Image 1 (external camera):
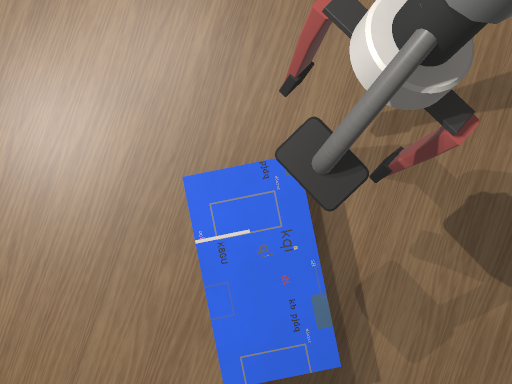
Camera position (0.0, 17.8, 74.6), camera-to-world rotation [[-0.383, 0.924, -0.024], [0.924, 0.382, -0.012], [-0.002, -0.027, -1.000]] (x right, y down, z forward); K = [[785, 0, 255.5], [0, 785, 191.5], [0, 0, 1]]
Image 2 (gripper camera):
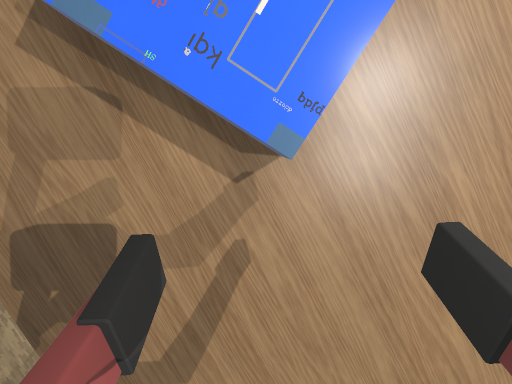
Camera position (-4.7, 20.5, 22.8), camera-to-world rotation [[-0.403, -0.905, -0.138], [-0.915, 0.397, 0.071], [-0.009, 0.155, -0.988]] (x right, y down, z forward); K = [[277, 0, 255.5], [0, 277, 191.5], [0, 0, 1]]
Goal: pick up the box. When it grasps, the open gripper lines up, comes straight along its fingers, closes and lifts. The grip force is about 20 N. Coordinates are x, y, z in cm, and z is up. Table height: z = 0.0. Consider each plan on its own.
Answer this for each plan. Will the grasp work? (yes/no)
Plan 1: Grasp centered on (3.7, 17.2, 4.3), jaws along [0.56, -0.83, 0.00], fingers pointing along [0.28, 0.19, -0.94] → no
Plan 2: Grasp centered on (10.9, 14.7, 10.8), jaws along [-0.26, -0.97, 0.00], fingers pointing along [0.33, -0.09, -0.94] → no
